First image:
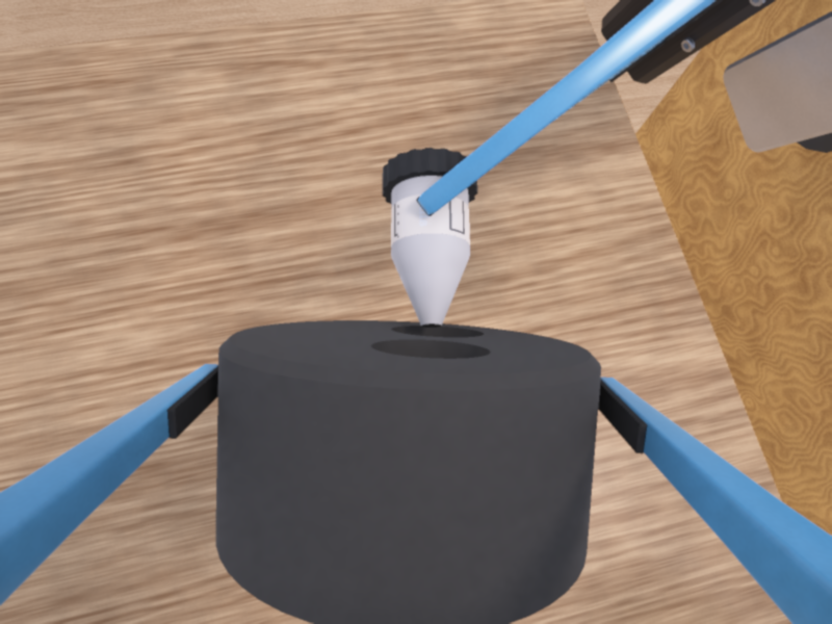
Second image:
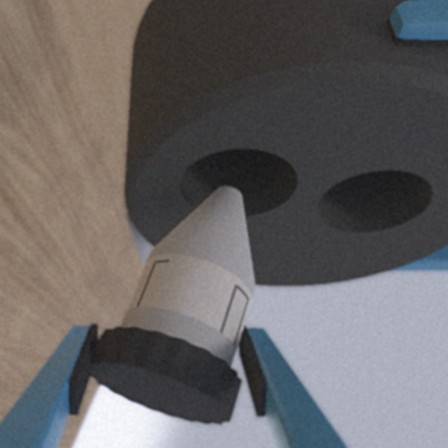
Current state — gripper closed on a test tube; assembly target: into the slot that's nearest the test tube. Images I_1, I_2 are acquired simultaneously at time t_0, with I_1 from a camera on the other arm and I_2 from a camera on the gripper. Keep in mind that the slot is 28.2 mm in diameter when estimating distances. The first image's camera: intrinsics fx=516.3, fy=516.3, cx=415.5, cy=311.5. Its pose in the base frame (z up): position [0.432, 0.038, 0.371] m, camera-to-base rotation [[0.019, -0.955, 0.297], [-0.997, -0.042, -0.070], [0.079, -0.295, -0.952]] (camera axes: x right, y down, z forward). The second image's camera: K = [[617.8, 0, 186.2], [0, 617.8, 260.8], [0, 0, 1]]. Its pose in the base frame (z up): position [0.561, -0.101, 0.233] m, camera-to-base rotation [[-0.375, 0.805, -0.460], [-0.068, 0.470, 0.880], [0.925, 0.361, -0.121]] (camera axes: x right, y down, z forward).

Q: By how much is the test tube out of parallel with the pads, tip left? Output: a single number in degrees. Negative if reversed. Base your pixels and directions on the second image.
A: -18

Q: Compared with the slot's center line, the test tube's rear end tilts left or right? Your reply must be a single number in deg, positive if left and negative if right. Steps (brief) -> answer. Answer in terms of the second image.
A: Tip at (229, 194)
50 mm back along its center line: (160, 388)
If it were straight, that would be at (237, 399)
The difference has a component of 76.0 px left
At about 4.9 px/mm, that's 76.0 / 4.9 = 15.5 mm
Its rear end leans asin(15.5 / 50) = 18° that way, so its tip points right
Final answer: 18

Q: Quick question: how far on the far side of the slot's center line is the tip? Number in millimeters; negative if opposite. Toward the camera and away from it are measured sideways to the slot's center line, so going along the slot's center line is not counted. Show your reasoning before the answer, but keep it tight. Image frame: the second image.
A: The second image: tip at (229, 194), slot at (238, 185)
The first image: tip at (431, 325), slot at (437, 331)
Let g be the gap along the axis, d the offset away from the second image's camera, and s the offset to the right in the second image
s ≈ -2.2 mm
In the second image it looks 1.9 mm out along the axis: 0.82 g + 0.57 d + 0.01 s = 1.9
In the first image it looks -1.9 mm across the axis (right is positive): -0.96 d + 0.27 s = -1.9
Solving: g = 1.4 mm, d = 1.4 mm
Final answer: 1.4
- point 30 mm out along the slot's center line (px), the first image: (442, 231)
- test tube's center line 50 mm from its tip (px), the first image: (429, 177)
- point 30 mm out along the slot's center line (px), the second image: (243, 300)
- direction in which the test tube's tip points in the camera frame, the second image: [0.31, -0.84, 0.44]
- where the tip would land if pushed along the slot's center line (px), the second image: (229, 189)
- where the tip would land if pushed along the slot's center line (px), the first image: (431, 330)

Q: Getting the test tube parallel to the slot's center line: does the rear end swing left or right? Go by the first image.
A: right

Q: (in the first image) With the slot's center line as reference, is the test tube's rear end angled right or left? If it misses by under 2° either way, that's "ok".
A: left
